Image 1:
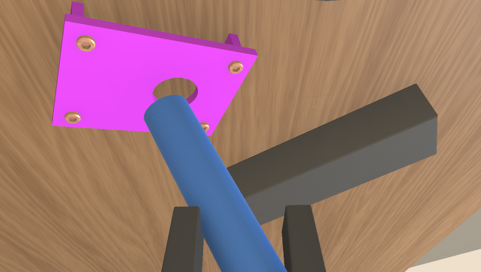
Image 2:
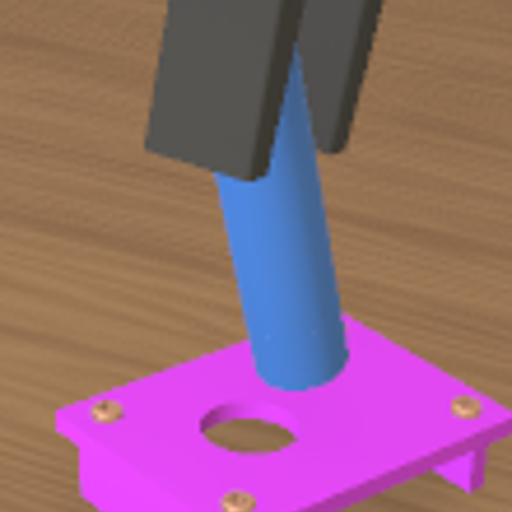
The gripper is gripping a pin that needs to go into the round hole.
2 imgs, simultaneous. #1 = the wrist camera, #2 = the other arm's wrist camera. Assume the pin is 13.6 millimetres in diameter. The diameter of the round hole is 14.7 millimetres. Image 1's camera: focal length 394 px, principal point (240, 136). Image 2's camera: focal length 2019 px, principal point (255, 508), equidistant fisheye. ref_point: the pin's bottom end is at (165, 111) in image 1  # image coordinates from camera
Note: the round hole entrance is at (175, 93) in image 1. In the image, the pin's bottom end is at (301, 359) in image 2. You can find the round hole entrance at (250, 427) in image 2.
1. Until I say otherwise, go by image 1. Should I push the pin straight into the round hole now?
Not yet. Tilt the pin's rear end 15° to the left and 5° nearer to the camera, pivoting on its tip. Move the pin 3.8 mm to the right and 5.8 mm further from the camera. Then guide it straight in.
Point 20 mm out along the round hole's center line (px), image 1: (185, 143)
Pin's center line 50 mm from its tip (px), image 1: (250, 265)
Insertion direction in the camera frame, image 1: [-0.24, -0.80, 0.56]
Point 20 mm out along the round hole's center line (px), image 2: (255, 305)
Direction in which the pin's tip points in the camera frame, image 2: [0.15, 0.70, 0.70]
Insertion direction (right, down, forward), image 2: [-0.04, 0.83, 0.55]
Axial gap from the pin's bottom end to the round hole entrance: 11.2 mm
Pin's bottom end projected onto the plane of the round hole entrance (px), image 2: (297, 426)
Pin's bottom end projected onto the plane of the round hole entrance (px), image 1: (161, 83)
